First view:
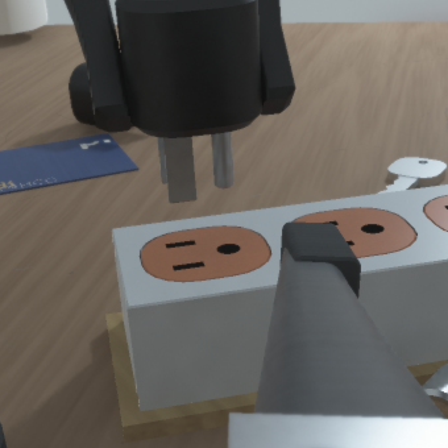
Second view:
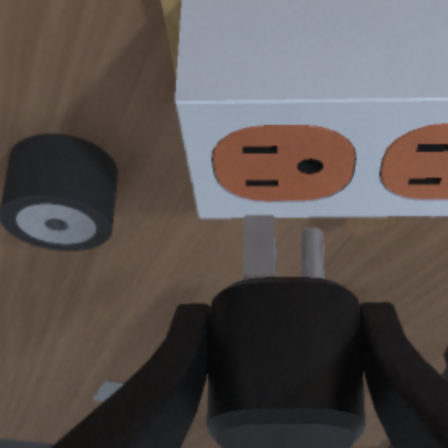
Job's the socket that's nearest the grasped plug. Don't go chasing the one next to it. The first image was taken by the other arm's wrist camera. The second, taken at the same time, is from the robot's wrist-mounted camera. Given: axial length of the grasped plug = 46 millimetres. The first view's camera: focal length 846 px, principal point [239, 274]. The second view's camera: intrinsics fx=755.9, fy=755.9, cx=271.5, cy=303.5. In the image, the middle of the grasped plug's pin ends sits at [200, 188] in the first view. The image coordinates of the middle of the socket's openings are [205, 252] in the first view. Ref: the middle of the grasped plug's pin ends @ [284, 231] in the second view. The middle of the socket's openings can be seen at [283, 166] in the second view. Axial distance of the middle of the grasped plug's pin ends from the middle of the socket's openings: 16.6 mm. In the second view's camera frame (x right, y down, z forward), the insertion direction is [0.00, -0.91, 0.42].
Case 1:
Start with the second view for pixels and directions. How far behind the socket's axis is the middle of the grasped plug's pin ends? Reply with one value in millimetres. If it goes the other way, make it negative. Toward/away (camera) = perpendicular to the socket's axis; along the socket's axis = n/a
0

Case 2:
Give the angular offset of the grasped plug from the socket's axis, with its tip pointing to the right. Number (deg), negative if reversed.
0
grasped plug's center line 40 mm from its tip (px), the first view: [186, 15]
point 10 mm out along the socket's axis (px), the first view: [202, 214]
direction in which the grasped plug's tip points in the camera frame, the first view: [0.05, 0.89, 0.46]
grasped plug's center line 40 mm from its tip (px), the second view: [285, 412]
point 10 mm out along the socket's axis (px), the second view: [284, 205]
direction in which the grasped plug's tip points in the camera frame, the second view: [0.00, -0.91, 0.42]
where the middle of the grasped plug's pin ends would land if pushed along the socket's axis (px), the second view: [283, 166]
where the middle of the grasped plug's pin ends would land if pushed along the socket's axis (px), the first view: [205, 252]
